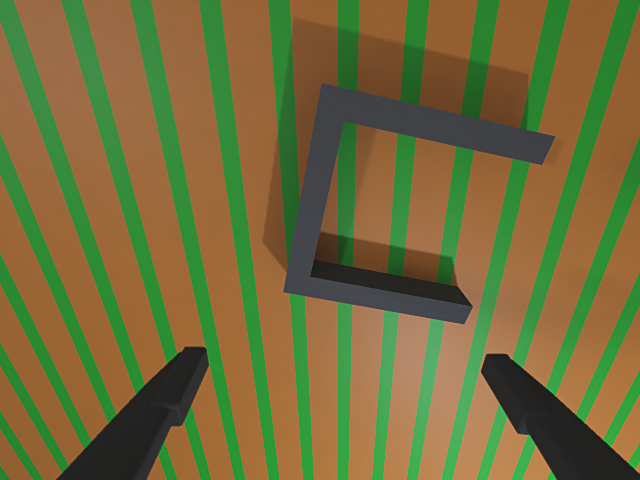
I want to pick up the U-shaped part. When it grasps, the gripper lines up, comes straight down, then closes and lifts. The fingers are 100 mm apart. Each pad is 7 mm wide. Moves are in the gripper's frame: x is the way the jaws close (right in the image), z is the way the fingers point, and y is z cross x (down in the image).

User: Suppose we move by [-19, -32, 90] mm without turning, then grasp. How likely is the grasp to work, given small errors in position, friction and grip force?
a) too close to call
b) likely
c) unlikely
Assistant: a
